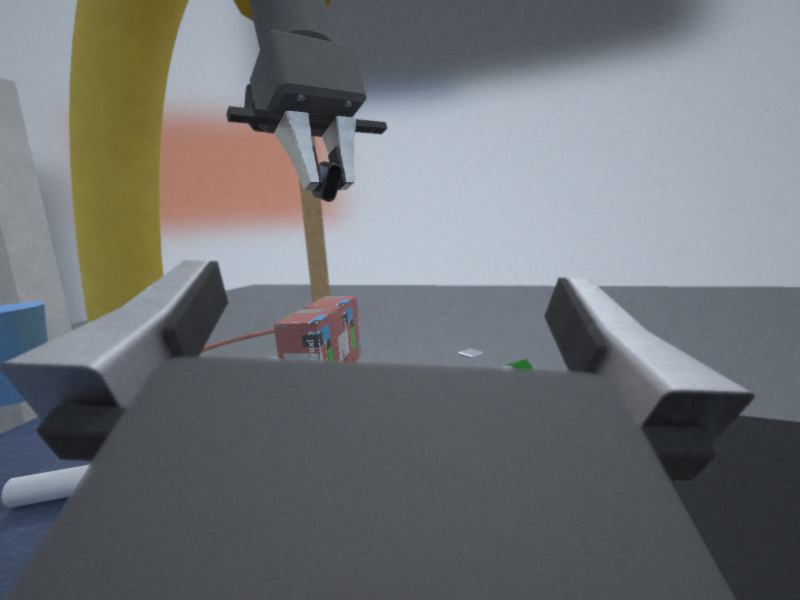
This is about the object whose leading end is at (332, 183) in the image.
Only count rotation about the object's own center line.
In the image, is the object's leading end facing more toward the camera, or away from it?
Toward

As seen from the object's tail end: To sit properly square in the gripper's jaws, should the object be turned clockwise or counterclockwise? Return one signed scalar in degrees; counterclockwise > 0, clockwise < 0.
-17

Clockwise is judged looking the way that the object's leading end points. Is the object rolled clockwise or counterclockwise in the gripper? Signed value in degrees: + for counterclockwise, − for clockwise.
+17

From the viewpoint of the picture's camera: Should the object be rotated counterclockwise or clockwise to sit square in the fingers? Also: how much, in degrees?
Counterclockwise, 17 degrees
